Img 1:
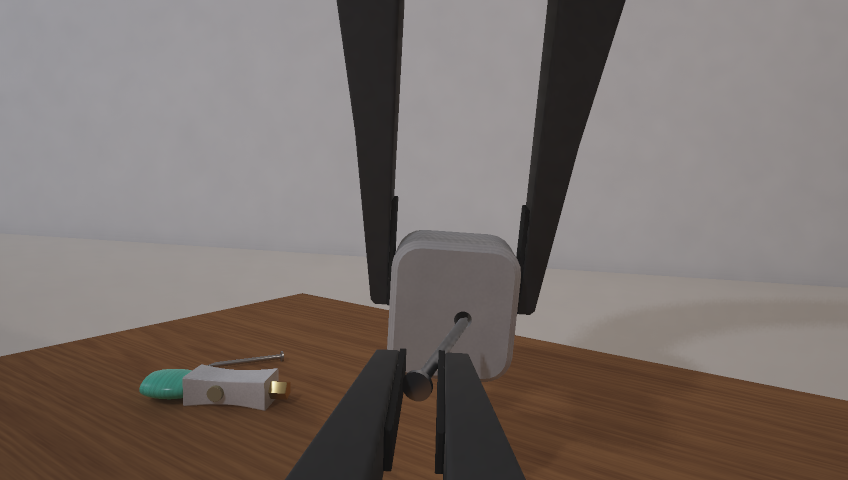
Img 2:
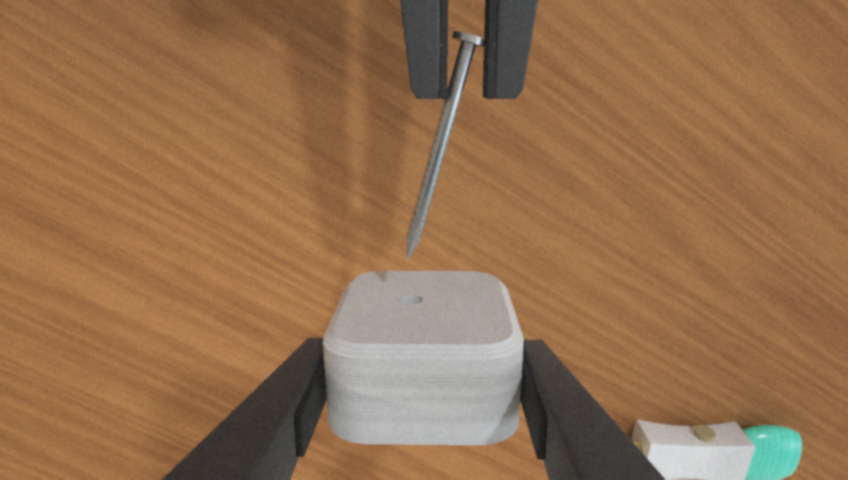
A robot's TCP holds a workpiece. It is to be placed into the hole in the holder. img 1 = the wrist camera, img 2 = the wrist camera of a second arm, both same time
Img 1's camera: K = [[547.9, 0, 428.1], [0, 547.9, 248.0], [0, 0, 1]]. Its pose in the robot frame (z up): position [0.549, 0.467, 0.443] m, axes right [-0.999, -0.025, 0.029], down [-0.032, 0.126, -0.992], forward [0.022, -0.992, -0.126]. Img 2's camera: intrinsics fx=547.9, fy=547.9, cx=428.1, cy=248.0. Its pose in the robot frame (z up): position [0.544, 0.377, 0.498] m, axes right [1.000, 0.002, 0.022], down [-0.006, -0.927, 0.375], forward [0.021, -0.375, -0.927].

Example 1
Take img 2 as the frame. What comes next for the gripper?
Swing the workpiece's back end 16° left, pivoting on its tip. Move the workpiece 3.7 mm away from the camera. Then guide it straight in.
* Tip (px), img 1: (466, 318)
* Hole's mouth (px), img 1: (462, 320)
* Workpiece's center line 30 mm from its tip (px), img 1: (429, 369)
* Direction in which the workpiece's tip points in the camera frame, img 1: [0.30, -0.20, 0.93]
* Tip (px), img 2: (407, 258)
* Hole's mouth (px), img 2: (410, 299)
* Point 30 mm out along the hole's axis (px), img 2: (409, 134)
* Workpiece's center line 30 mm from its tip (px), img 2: (456, 84)
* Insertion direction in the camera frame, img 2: [0.00, 0.96, 0.30]
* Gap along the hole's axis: 9.2 mm
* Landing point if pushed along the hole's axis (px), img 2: (408, 307)
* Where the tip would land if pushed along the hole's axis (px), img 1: (465, 306)
